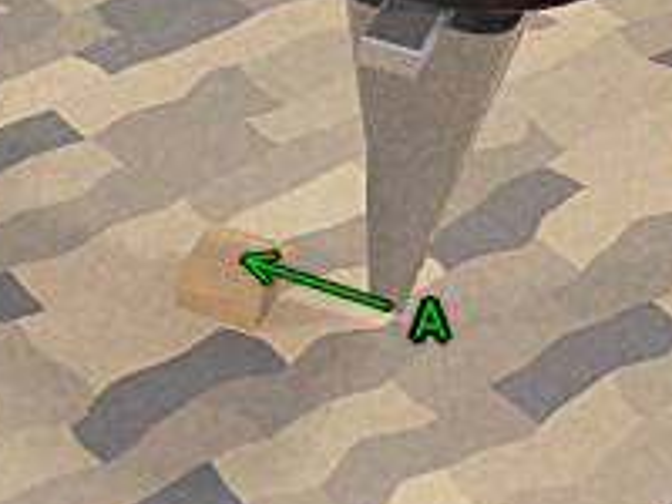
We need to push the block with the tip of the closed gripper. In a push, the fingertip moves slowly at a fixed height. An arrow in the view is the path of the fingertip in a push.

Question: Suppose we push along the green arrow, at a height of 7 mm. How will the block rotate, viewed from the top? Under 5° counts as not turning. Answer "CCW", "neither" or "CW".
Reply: CCW
